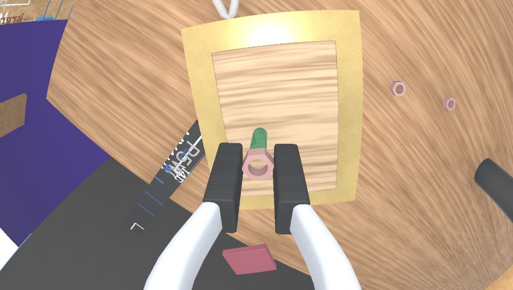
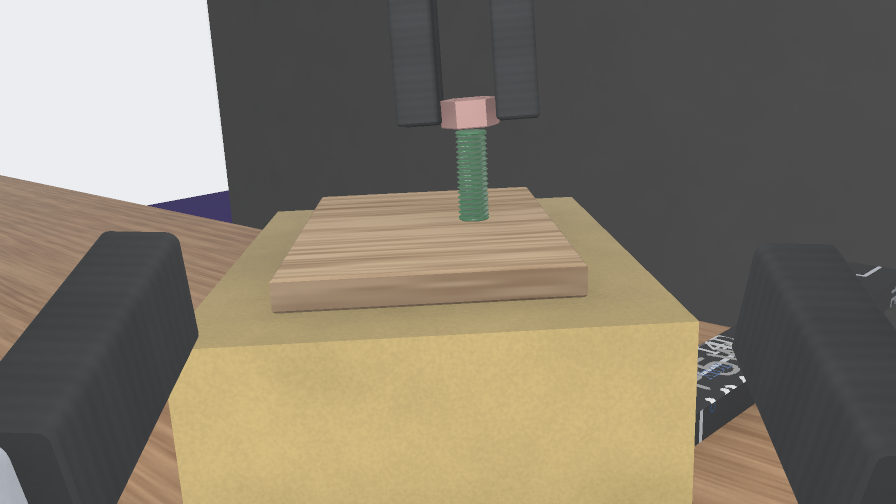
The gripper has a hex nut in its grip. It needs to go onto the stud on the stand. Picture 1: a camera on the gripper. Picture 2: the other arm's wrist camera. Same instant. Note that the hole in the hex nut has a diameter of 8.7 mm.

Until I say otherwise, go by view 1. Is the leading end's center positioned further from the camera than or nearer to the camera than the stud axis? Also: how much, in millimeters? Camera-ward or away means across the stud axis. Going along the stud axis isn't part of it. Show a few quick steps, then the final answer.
View 1: leading end at (258,160), stud at (257,152)
View 2: leading end at (470,126), stud at (470,130)
Let g be the gap along the axis, d the offset away from view 1's camera, and s the offset to the right in view 1
s ≈ 0.7 mm
In view 1 it looks 3.8 mm out along the axis: 0.45 g + 0.89 d - 0.01 s = 3.8
In view 2 it looks 1.2 mm out along the axis: 0.99 g + 0.1 d + 0.02 s = 1.2
Solving: g = 0.8 mm, d = 3.9 mm
Answer: further, 3.9 mm
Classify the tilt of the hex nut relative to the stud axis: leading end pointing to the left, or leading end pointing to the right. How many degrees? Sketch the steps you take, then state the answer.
Leading end at (258,160)
10 mm back along its center line: (257,171)
If it were straight, that would be at (256,171)
The difference has a component of 0.9 px to the right
At about 2.34 px/mm, that's 0.9 / 2.34 = 0.4 mm
Its tail end leans asin(0.4 / 10) = 2° that way, so its leading end points to the left
Answer: left, 2°
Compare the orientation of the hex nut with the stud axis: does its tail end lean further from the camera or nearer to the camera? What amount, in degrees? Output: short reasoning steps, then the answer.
If it were straight, the hex nut would be seen about 29° from end-on
It's seen about 29° from end-on
Its tail end leans 29 - 29 = 0°
Answer: 0°
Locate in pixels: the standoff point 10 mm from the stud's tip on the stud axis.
(256,162)
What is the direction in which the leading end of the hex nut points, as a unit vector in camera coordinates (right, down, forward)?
[0.04, -0.43, 0.90]
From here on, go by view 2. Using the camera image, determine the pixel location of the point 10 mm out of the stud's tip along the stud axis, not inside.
(469,89)
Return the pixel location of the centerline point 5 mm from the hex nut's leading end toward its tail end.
(469,106)
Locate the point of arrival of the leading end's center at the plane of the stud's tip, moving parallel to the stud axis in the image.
(470,129)
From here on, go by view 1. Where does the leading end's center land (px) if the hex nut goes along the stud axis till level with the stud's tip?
(258,159)
